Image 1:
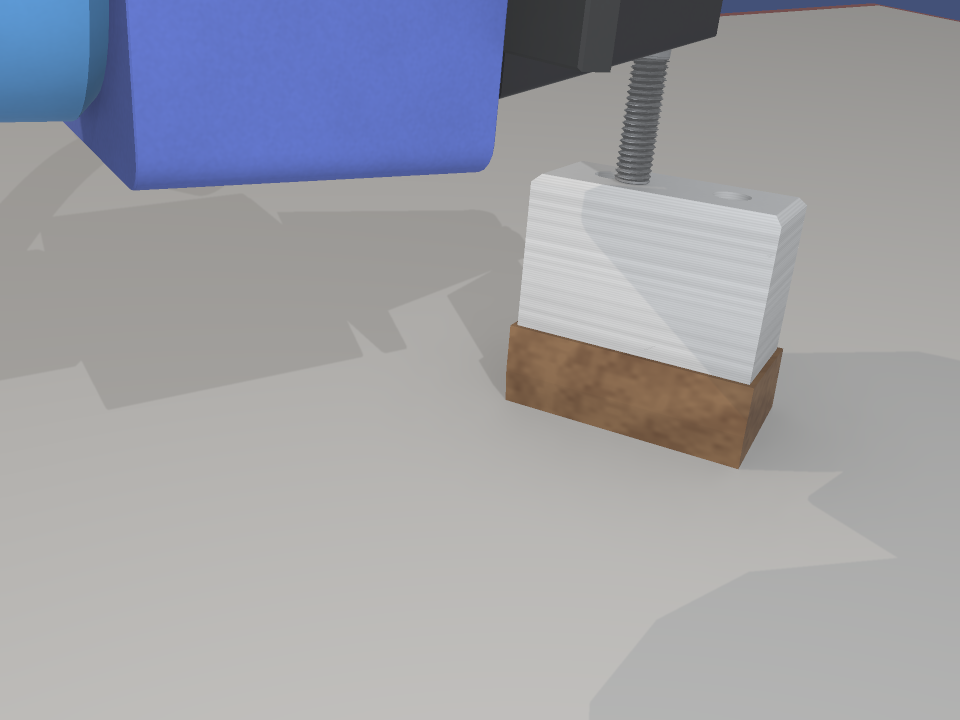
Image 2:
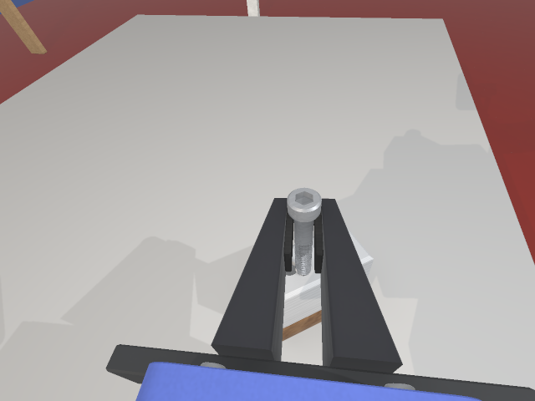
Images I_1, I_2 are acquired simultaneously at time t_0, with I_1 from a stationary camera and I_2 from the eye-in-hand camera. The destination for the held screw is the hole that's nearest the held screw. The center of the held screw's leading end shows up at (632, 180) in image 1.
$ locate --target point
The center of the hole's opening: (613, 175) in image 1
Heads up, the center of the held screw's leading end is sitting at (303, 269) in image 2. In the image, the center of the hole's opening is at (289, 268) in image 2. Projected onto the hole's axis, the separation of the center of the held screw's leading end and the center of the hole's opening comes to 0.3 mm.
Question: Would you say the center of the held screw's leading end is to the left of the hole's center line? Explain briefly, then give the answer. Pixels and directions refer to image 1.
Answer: Leading end at (632, 180), hole at (613, 175)
Gap along the axis ≈ 0.3 mm
Pushed straight in, it lands at (631, 181)
Its miss has a component of 19.3 px right
Scale that way ≈ 4.54 px/mm
Offset = 19.3 / 4.54 = 4.3 mm
=> No

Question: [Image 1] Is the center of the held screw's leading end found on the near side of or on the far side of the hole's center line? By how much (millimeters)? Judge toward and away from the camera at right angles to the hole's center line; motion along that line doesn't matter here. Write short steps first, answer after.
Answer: Image 1: leading end at (632, 180), hole at (613, 175)
Image 2: leading end at (303, 269), hole at (289, 268)
Let g be the gap along the axis, d the offset away from image 1's camera, and s the offset to the right in image 1
s ≈ 4.2 mm
In image 1 it looks -0.7 mm out along the axis: 0.98 g + 0.18 d = -0.7
In image 2 it looks 6.7 mm across the axis (right is positive): -0.63 d + 0.77 s = 6.7
Solving: g = 0.3 mm, d = -5.5 mm
=> Near side, 5.5 mm

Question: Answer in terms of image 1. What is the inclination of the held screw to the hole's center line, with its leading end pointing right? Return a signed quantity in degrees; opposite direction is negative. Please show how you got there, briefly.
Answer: Leading end at (632, 180)
20 mm back along its center line: (646, 86)
If it were straight, that would be at (644, 86)
The difference has a component of 1.7 px right
At about 4.79 px/mm, that's 1.7 / 4.79 = 0.4 mm
Its back end leans asin(0.4 / 20) = 1° that way, so its leading end points left
=> -1
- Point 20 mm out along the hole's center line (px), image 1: (625, 83)
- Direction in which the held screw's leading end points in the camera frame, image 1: [-0.09, 0.91, 0.41]
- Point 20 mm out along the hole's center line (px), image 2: (286, 245)
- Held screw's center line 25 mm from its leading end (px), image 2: (303, 239)
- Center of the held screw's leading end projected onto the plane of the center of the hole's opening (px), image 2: (303, 269)
